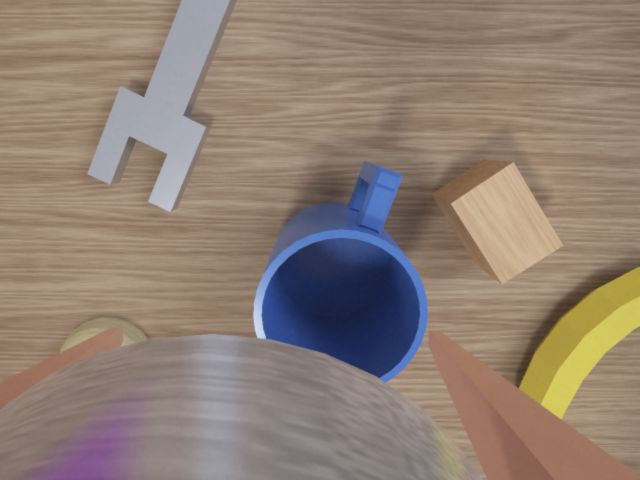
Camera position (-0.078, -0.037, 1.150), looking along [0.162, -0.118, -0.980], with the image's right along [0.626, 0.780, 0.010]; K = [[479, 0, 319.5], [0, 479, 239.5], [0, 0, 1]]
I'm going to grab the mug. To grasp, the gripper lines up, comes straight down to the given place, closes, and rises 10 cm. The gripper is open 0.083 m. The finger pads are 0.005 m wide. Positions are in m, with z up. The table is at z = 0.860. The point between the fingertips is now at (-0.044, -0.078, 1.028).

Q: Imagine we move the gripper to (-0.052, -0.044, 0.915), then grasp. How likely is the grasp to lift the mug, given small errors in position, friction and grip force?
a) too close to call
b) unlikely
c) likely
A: c

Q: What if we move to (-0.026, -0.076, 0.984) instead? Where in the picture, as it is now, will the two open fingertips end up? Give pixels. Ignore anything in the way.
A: (207, 322) and (433, 324)

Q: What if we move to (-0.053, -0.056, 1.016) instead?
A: (175, 251) and (464, 254)

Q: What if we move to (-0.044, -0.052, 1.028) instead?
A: (193, 276) and (506, 280)

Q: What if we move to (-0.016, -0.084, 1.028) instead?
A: (176, 420) and (469, 422)

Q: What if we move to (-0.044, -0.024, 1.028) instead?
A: (273, 212) and (593, 216)

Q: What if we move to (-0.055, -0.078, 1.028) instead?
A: (95, 306) and (405, 309)

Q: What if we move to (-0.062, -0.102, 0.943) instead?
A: (129, 262) and (316, 264)

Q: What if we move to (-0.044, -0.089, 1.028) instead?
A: (92, 358) and (395, 361)
